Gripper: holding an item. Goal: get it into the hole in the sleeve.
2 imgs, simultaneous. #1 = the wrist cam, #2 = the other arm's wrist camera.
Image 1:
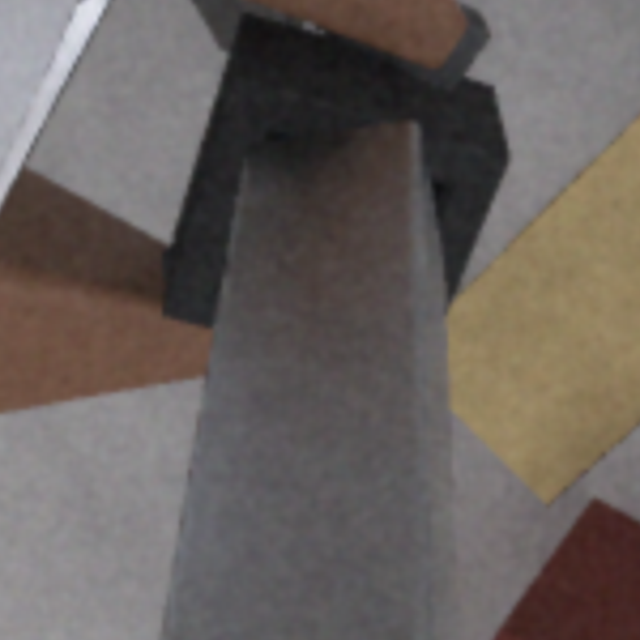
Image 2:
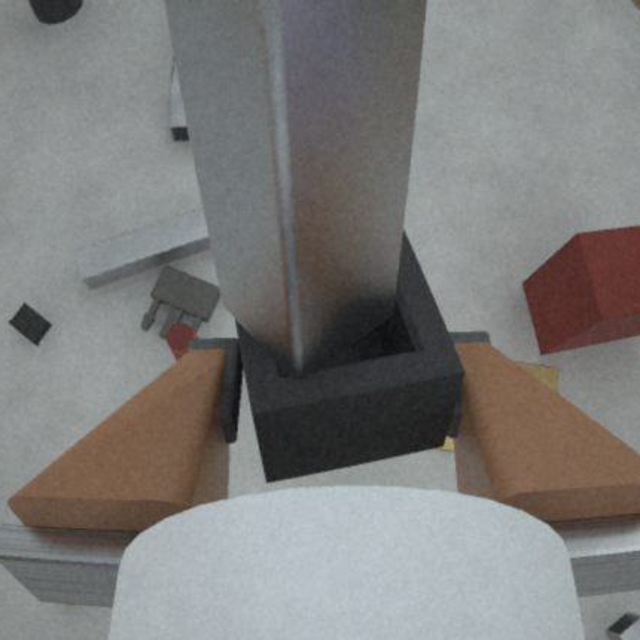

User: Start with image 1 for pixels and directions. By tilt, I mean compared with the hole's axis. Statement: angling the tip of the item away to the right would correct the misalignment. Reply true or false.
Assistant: false

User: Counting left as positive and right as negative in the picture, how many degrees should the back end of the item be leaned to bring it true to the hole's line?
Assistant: -2°

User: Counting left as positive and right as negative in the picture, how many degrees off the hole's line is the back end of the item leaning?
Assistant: 2°

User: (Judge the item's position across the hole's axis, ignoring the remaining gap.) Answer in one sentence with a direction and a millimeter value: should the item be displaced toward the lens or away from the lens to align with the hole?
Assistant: It should be displaced 4.3 mm away from the lens.

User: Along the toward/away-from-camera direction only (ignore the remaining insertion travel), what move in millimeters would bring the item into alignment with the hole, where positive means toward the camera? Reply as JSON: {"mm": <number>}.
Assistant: {"mm": -4.3}

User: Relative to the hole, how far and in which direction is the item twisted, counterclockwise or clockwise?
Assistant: It's twisted 28° counterclockwise.

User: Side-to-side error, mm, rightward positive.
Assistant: 1.8 mm

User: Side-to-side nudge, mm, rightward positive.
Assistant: -1.8 mm

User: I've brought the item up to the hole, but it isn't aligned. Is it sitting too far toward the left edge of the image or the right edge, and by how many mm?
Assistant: The right edge, 1.8 mm
